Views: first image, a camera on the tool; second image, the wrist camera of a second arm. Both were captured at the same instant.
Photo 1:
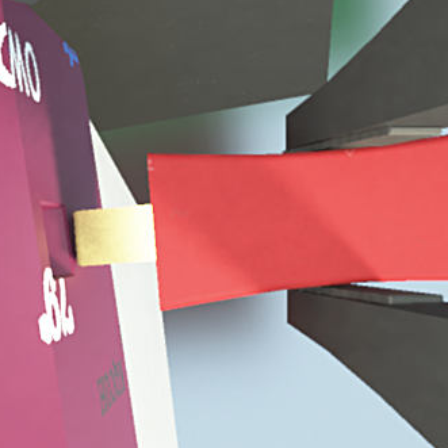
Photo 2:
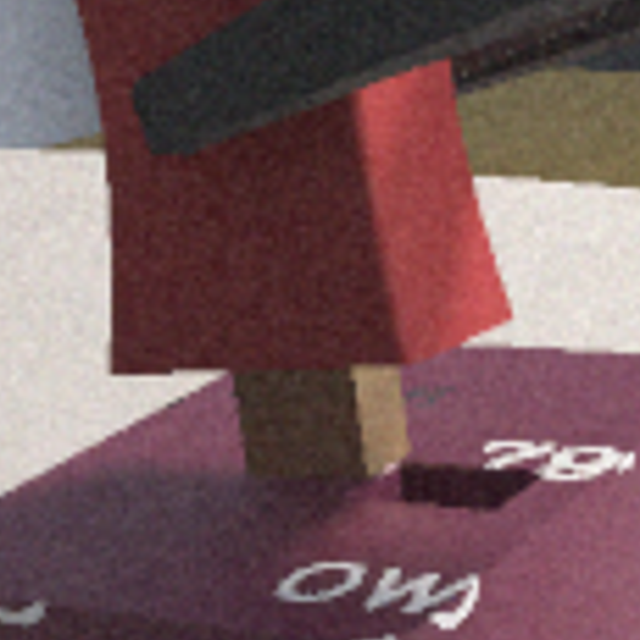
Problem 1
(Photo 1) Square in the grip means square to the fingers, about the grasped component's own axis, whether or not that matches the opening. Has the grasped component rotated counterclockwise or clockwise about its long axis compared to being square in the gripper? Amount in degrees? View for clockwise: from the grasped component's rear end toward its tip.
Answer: 0°
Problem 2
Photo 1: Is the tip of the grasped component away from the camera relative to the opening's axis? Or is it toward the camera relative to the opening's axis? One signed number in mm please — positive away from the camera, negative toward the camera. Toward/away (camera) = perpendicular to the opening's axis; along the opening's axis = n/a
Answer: 11
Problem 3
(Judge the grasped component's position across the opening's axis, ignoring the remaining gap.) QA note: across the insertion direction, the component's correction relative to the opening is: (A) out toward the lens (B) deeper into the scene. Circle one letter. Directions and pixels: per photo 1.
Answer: A
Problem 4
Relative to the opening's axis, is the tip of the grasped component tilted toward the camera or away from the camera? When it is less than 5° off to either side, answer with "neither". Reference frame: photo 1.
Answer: neither
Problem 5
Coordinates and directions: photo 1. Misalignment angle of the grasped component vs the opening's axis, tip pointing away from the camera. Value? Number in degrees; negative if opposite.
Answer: -4
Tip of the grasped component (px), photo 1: (80, 238)
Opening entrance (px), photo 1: (58, 240)
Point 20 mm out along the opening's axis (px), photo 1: (211, 216)
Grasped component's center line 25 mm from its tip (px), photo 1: (258, 224)
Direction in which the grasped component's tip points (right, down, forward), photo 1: [-0.99, 0.08, 0.12]
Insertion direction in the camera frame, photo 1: [-0.97, 0.15, 0.19]
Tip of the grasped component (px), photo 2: (328, 466)
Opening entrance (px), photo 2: (444, 484)
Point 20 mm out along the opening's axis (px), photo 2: (421, 258)
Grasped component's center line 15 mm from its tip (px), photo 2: (304, 301)
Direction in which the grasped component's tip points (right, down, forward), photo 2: [0.14, 0.94, 0.32]
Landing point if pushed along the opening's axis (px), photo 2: (329, 475)
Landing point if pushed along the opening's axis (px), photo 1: (75, 239)
